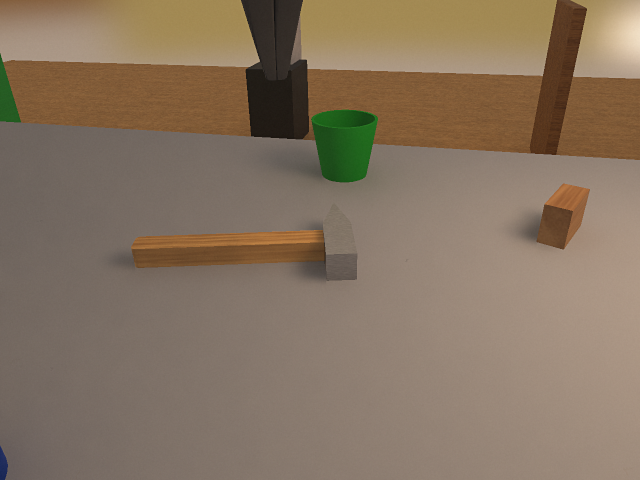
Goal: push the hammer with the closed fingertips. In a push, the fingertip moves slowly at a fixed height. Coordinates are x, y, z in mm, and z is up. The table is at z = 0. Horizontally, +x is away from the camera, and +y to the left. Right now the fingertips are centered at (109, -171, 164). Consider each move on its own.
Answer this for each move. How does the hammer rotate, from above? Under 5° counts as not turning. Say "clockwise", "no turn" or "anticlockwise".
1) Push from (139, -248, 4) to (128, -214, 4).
no turn
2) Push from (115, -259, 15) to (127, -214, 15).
no turn
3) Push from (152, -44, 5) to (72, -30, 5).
anticlockwise
